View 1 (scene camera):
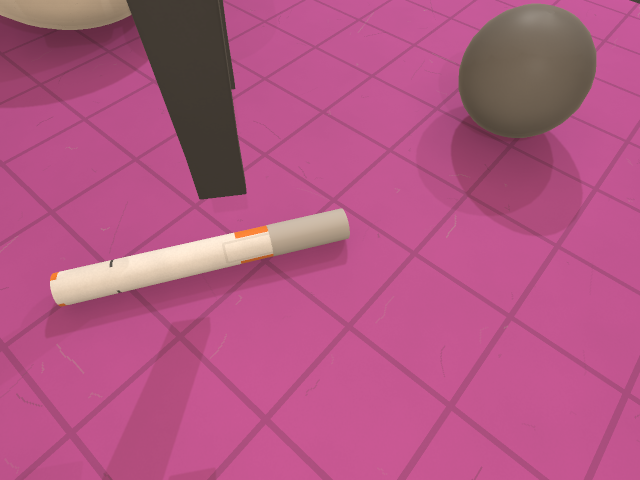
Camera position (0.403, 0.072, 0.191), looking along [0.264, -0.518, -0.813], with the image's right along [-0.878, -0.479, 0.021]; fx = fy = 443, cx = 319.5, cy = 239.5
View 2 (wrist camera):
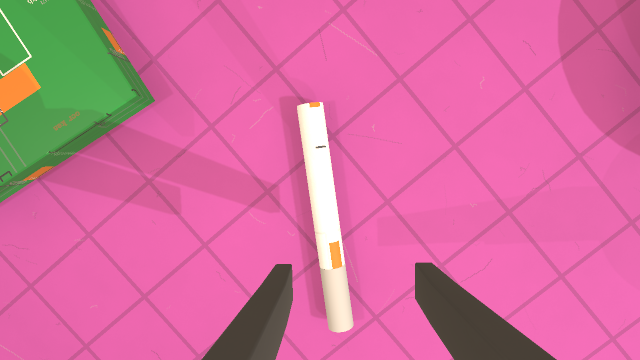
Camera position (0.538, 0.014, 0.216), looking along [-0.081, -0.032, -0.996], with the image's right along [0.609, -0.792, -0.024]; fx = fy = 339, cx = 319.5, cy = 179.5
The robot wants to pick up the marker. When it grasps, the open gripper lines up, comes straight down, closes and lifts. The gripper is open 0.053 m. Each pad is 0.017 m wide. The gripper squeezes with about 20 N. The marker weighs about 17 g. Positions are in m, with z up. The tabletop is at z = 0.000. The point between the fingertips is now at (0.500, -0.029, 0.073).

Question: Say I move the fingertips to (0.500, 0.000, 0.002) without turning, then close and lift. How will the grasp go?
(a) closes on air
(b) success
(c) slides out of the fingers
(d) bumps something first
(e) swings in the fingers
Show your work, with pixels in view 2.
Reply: Open fingertips: (267, 212) and (350, 211)
Their height above the table: 0.002 m
Way in: clear.
The fingers overlap it by 0.014 m from their tips.
Width at the pads: 0.016 m
Once gripped, the pads press on it head-on.
Weight: about 17 g
Center of mass: (325, 218), 0.003 m horizontally from the middle of where it's gripped
The pads can hold that.
Answer: b

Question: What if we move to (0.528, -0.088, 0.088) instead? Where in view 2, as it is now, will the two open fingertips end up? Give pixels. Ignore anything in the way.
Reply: (450, 333) and (587, 332)

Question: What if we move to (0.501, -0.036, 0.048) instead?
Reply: (308, 270) and (413, 268)

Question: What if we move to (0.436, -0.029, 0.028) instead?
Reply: (234, 337) and (325, 336)

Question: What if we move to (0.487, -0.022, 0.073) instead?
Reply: (260, 296) and (382, 295)
